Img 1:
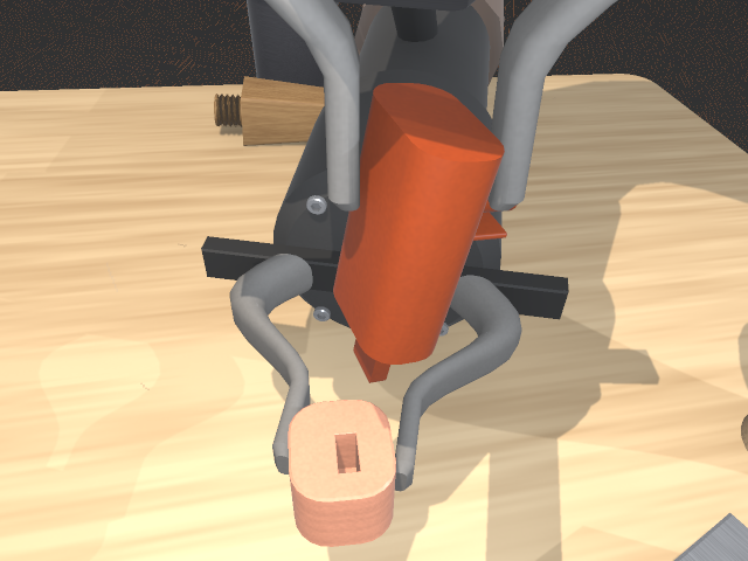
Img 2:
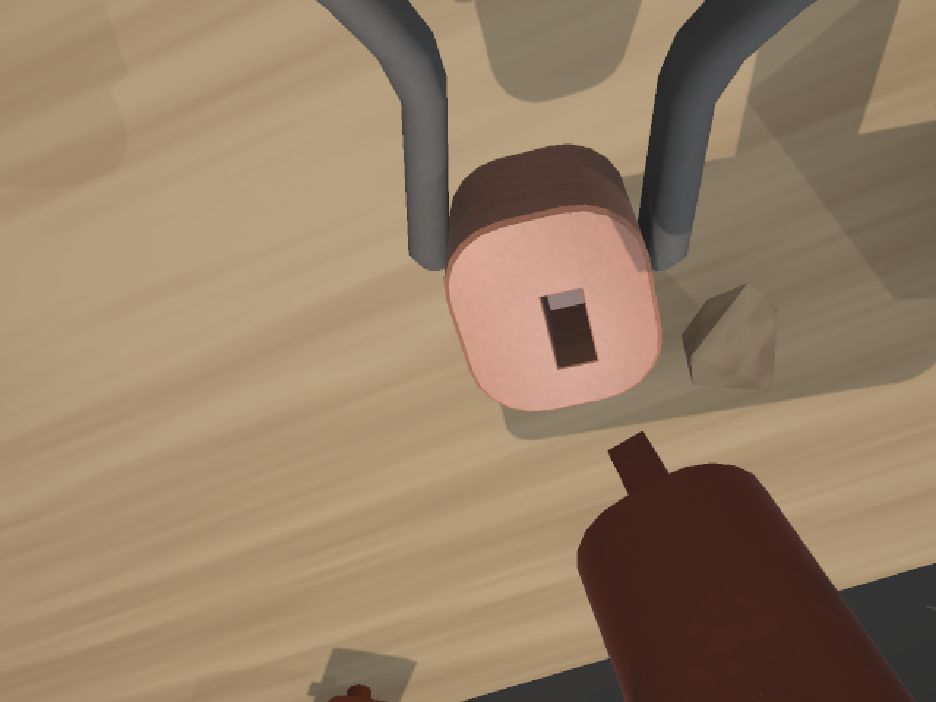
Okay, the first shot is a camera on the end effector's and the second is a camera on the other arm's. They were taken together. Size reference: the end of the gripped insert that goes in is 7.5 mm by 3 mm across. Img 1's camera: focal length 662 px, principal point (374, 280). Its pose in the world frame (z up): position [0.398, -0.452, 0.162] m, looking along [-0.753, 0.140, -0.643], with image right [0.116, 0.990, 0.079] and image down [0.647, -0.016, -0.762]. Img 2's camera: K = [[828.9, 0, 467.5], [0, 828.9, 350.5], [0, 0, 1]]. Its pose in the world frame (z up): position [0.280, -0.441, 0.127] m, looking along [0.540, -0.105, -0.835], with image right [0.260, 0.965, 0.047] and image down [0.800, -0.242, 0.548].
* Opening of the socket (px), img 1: (347, 452)
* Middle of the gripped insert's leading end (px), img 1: (368, 365)
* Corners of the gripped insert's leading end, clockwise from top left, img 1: (352, 351), (368, 348), (385, 381), (369, 384)
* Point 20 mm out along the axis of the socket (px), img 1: (345, 380)
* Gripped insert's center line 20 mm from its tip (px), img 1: (394, 273)
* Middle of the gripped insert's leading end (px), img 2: (644, 470)
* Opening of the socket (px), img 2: (569, 330)
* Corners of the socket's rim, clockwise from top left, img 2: (540, 297), (581, 288), (597, 360), (558, 368)
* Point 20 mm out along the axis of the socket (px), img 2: (591, 467)
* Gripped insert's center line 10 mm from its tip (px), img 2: (696, 569)
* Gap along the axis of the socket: 0.0223 m
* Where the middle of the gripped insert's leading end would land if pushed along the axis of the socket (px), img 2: (607, 314)
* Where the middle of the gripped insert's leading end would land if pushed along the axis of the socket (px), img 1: (367, 446)

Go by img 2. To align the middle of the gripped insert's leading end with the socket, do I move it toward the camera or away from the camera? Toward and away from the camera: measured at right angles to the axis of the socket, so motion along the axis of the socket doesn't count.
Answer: Away

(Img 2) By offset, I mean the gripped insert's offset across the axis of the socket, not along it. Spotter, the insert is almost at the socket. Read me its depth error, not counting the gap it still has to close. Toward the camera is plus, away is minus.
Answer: +0.9 mm

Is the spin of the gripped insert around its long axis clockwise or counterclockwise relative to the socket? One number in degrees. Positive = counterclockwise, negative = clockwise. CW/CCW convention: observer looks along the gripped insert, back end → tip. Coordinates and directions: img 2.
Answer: 16

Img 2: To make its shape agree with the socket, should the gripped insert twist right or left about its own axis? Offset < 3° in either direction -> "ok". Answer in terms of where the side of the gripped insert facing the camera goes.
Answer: Right

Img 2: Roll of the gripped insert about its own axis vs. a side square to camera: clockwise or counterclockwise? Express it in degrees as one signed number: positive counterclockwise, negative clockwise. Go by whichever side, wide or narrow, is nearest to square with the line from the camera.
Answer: 4

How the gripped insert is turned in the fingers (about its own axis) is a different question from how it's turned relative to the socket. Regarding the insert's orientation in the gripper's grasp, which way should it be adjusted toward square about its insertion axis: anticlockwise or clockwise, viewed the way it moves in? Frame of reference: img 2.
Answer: Clockwise

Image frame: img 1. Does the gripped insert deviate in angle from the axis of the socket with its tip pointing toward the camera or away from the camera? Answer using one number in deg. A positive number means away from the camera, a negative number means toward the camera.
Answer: -1
